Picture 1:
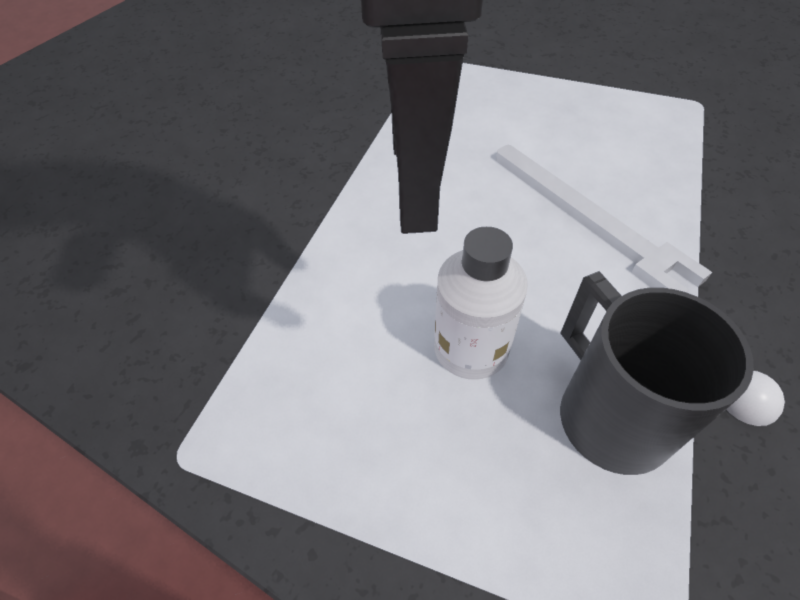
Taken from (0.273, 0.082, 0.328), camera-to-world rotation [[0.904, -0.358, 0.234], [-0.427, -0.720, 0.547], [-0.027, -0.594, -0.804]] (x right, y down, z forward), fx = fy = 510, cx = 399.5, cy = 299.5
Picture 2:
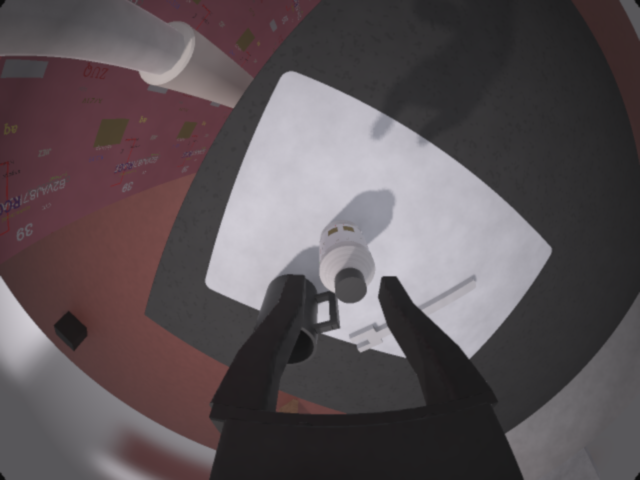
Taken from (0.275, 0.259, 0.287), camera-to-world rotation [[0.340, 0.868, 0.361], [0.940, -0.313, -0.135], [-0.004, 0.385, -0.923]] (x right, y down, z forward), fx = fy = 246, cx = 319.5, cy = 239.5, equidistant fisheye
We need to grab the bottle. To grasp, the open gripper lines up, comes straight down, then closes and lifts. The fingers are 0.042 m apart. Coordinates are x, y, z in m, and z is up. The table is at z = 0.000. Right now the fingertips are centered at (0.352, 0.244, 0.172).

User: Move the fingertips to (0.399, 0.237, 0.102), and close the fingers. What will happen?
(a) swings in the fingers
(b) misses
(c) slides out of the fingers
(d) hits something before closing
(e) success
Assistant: e

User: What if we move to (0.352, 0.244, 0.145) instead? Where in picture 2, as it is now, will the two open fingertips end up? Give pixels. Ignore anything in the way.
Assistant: (307, 263) and (370, 265)

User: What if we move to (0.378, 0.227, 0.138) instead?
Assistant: (300, 295) and (356, 296)

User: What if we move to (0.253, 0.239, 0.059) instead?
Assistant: (269, 128) and (315, 128)

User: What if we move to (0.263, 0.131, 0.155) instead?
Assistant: (118, 208) and (160, 207)
